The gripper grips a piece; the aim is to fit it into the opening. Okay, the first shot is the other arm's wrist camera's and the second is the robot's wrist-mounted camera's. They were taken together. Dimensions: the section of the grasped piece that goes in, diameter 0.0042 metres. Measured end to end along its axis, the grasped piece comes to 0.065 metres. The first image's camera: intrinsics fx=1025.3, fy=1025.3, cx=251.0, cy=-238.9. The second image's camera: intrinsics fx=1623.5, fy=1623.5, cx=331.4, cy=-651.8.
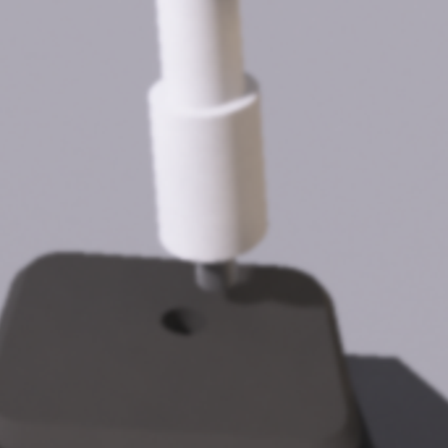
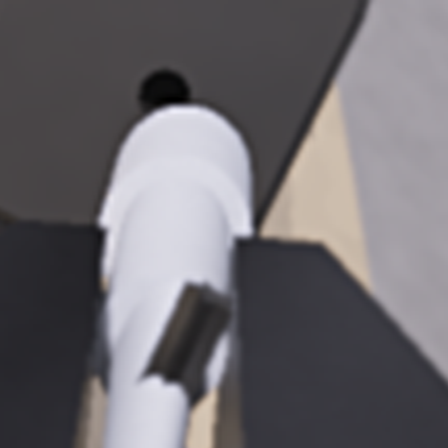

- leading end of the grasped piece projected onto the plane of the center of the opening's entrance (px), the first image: (215, 301)
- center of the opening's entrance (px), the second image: (164, 95)
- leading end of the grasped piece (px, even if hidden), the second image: (185, 160)
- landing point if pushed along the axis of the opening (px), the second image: (186, 147)

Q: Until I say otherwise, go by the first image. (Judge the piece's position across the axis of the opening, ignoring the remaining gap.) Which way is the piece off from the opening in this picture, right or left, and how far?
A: Right, 3 mm

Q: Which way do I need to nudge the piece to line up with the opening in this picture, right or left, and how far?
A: Left, 3 mm
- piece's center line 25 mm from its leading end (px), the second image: (172, 254)
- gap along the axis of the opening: 2 mm

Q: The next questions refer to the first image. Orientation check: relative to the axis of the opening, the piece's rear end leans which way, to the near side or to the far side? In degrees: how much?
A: 6 degrees to the near side
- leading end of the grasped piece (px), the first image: (217, 279)
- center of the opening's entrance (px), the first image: (183, 321)
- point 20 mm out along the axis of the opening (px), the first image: (201, 125)

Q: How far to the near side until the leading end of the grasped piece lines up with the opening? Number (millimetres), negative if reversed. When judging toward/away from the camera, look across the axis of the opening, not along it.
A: 4
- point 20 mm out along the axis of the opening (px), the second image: (154, 206)
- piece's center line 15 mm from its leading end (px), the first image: (208, 144)
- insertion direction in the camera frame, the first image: [-0.09, 1.00, 0.03]
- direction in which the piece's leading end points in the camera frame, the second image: [-0.05, 0.22, 0.98]

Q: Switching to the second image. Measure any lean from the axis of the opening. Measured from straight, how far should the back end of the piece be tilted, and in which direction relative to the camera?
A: 10°, away from the camera

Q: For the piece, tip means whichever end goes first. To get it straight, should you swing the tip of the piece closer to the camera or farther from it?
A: closer
